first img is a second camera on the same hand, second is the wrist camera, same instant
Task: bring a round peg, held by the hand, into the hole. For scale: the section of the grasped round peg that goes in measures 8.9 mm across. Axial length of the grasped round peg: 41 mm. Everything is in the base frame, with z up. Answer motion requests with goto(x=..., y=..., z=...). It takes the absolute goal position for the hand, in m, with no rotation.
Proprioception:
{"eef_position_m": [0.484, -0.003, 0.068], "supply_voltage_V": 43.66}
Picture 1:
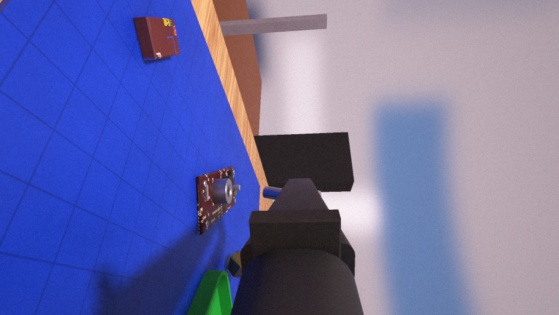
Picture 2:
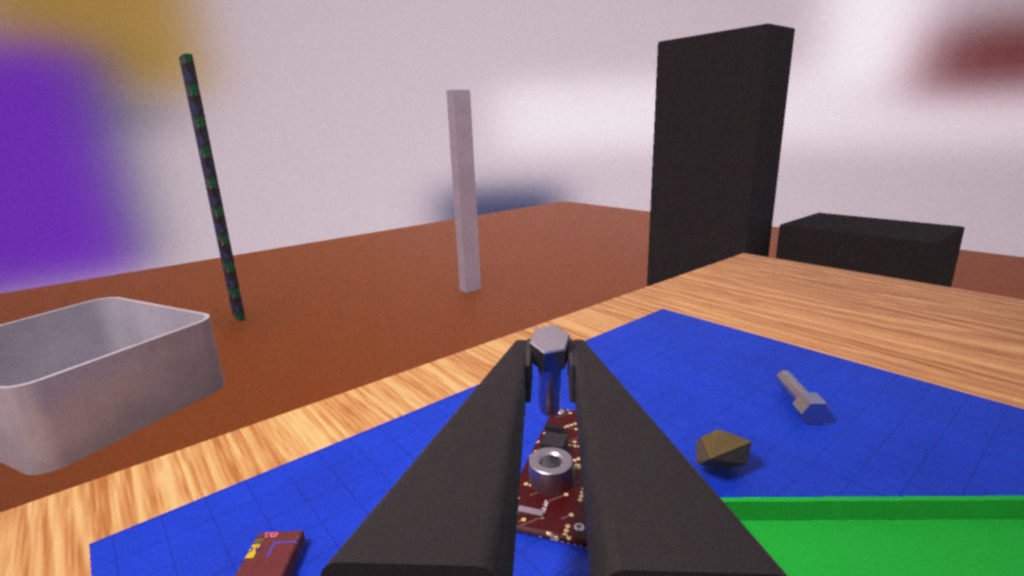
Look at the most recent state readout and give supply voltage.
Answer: 43.66 V
